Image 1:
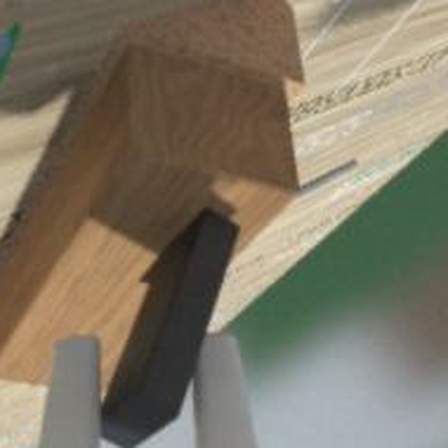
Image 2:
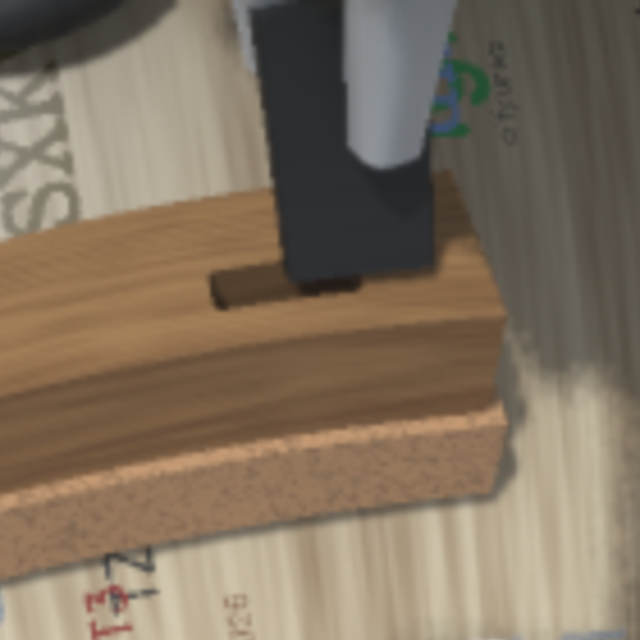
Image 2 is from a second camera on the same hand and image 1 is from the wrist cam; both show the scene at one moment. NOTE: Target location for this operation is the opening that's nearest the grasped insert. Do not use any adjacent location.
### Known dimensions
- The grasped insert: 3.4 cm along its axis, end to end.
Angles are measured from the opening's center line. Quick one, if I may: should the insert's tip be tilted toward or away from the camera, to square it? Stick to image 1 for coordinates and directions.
Toward
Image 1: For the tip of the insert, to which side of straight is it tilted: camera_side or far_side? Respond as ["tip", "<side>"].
["tip", "far_side"]
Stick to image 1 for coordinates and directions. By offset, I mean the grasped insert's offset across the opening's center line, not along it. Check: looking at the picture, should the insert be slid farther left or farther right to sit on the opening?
Farther left
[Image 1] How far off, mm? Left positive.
-3.9 mm
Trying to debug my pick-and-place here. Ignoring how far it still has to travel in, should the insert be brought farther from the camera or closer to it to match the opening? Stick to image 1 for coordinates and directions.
Farther
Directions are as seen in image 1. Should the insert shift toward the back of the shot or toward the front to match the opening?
Toward the back
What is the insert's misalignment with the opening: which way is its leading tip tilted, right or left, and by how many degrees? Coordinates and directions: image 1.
Right, 18 degrees
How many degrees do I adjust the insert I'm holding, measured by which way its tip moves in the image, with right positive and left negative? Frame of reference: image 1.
-18°
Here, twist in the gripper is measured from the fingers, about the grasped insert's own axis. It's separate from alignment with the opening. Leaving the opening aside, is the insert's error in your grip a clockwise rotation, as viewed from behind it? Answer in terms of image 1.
Yes
